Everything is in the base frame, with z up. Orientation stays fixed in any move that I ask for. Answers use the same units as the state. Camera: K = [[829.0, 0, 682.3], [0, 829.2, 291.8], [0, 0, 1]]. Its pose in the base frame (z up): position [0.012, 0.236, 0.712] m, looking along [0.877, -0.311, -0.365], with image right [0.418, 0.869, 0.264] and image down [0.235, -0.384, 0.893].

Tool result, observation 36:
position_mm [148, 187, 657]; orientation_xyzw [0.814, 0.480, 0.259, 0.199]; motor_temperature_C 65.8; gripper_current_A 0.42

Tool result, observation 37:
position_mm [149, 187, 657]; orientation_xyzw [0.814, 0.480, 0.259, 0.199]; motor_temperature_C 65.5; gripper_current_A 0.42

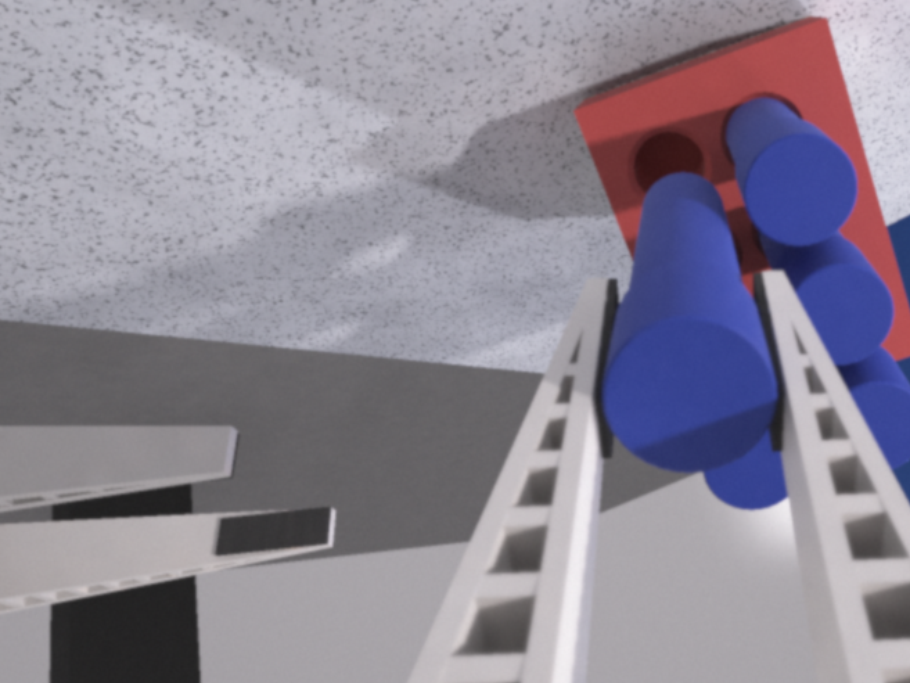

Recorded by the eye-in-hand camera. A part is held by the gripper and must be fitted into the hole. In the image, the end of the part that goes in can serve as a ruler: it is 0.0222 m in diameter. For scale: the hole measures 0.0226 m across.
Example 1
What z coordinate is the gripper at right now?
657 mm
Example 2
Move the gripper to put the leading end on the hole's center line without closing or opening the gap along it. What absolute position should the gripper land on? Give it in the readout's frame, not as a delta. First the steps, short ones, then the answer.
Now at [149, 187, 657]
Move by [-4, -1, -4]
x: 149 - 4 = 145
y: 187 - 1 = 186
z: 657 - 4 = 653
Answer: [145, 186, 653]
